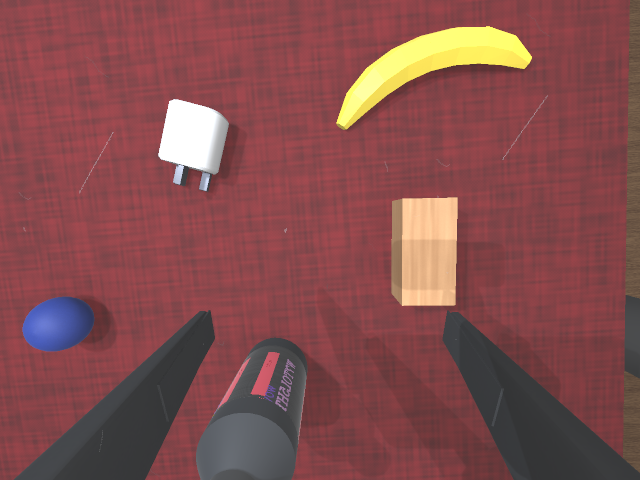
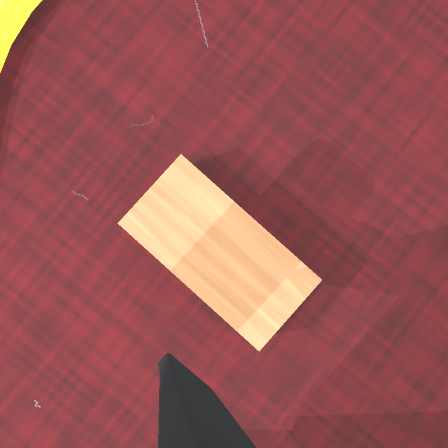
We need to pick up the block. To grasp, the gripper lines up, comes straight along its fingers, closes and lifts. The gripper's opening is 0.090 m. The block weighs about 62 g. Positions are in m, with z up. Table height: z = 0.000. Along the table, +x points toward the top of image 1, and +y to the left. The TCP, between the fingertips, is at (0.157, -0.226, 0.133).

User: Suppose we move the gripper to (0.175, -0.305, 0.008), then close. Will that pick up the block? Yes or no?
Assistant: Yes

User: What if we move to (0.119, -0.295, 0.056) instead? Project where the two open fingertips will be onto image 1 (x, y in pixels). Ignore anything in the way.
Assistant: (363, 336) and (500, 337)

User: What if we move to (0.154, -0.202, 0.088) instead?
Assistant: (203, 299) and (367, 299)

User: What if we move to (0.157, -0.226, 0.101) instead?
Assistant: (238, 299) and (417, 299)

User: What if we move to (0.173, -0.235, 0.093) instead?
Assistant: (260, 266) and (432, 266)
